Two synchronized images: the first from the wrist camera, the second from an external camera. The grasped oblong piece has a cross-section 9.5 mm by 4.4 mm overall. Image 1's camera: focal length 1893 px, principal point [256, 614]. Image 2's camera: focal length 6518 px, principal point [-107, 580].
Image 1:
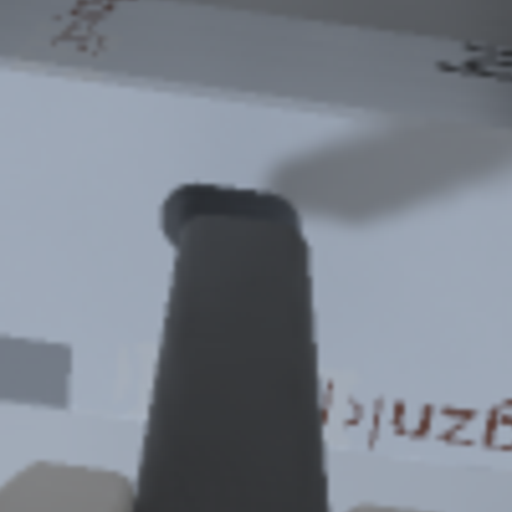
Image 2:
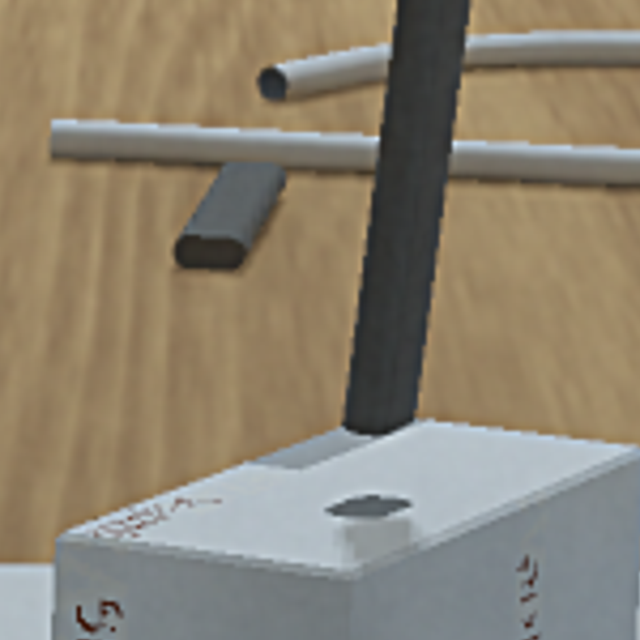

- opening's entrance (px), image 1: [230, 224]
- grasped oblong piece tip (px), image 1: [243, 248]
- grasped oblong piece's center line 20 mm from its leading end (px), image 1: [239, 328]
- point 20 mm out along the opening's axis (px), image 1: [205, 324]
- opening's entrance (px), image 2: [369, 507]
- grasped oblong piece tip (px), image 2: [378, 422]
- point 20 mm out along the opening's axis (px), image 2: [380, 282]
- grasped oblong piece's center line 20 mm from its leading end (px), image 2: [407, 201]
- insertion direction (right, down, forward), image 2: [-0.03, 0.98, 0.21]
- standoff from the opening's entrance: 7.9 mm
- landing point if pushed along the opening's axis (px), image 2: [374, 511]
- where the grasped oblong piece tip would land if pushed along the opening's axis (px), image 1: [251, 212]
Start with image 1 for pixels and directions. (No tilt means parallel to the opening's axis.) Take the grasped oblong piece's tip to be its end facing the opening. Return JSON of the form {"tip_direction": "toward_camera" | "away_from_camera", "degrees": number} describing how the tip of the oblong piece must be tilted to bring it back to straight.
{"tip_direction": "toward_camera", "degrees": 6.6}
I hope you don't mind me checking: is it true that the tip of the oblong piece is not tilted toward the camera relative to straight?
Yes
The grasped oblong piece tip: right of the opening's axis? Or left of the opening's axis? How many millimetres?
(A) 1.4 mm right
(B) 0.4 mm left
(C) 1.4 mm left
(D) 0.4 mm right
A
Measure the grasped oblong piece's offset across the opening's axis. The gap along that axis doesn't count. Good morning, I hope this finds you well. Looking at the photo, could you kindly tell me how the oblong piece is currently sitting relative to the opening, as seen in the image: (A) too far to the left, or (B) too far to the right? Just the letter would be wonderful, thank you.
B
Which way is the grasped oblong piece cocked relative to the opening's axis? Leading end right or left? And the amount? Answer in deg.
2.5° left
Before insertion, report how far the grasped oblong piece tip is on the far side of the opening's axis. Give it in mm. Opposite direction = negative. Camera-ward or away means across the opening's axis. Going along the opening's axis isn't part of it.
-1.3
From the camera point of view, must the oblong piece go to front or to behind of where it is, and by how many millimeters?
To behind, 1.3 mm
